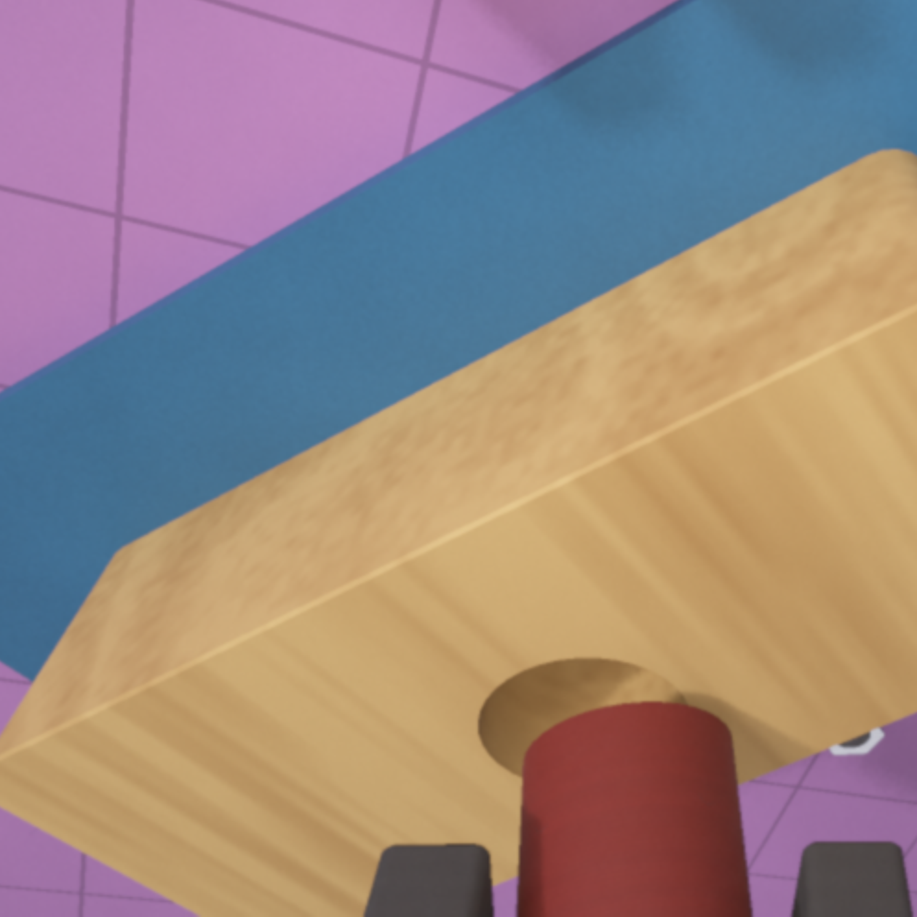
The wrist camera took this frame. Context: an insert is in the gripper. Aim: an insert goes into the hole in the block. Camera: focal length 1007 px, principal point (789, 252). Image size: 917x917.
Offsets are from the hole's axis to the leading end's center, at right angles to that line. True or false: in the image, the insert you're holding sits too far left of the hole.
False
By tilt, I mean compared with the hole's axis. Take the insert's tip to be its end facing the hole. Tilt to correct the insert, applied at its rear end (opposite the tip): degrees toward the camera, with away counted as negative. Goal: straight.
7.3°
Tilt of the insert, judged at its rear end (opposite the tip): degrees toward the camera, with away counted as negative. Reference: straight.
-7.3°
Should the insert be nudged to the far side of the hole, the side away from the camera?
No
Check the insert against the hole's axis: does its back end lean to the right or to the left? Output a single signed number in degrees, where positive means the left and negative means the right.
-5.1
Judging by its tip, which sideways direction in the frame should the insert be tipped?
Right
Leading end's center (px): (629, 755)
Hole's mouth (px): (586, 727)
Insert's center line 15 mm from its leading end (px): (634, 899)
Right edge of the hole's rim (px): (691, 727)
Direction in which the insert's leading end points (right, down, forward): [-0.16, -0.62, 0.77]
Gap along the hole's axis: 2.0 mm
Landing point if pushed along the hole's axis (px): (630, 739)
